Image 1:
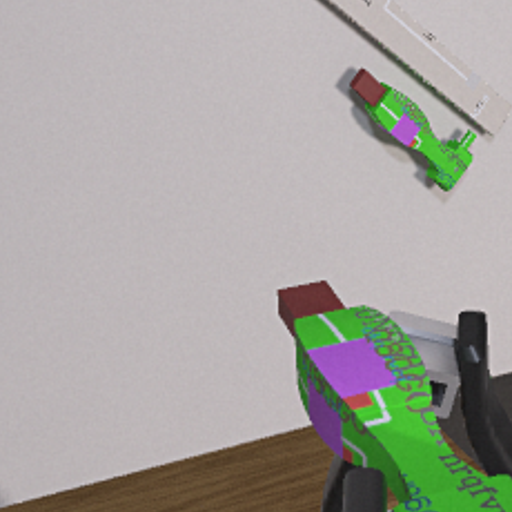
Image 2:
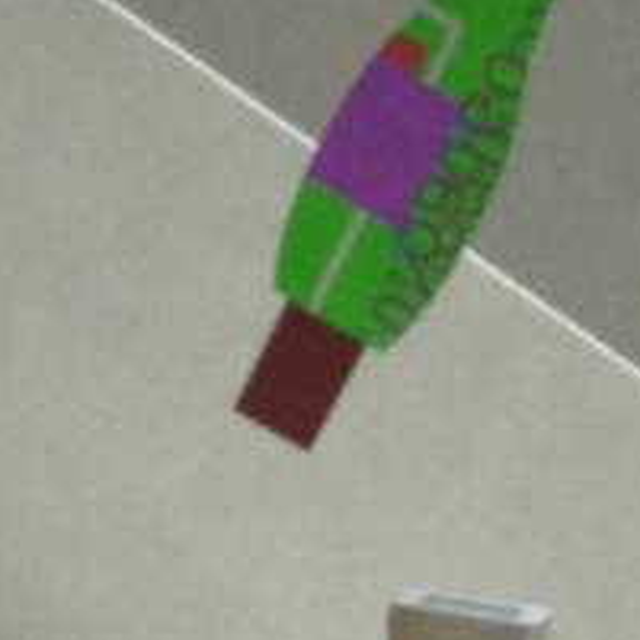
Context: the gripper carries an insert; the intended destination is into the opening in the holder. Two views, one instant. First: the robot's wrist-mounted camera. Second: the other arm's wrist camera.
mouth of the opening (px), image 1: (421, 390)
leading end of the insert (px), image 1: (301, 296)
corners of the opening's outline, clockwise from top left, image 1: (402, 373), (447, 384), (440, 407), (396, 396)
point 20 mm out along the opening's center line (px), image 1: (426, 439)
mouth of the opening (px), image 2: (472, 605)
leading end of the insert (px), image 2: (274, 426)
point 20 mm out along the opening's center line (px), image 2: (501, 377)
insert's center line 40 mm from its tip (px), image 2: (471, 48)
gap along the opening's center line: 12 mm
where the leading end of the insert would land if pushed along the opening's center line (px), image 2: (264, 542)
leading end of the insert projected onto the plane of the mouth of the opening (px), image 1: (305, 272)
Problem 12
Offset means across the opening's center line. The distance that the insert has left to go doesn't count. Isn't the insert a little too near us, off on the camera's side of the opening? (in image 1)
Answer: Yes
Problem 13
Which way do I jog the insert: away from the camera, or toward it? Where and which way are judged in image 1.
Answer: away
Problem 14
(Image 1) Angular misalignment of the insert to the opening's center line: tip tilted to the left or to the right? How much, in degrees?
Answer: left, 24°
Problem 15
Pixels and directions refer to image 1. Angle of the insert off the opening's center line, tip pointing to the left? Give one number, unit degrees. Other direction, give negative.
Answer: +24
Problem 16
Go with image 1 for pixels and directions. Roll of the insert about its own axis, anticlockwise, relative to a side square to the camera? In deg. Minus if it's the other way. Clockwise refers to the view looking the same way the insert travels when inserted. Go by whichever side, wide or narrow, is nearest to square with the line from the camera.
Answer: -28
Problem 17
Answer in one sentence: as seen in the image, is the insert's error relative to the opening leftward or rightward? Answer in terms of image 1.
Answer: Its error is leftward.
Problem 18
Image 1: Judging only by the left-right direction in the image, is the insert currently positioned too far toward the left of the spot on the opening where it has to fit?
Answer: Yes
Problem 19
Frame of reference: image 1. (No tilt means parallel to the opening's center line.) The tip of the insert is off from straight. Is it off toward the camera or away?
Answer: toward
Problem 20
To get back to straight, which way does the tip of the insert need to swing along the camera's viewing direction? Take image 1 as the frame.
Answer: Away from the camera
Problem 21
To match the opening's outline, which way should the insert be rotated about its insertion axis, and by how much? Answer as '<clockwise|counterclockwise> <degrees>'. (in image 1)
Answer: clockwise 15
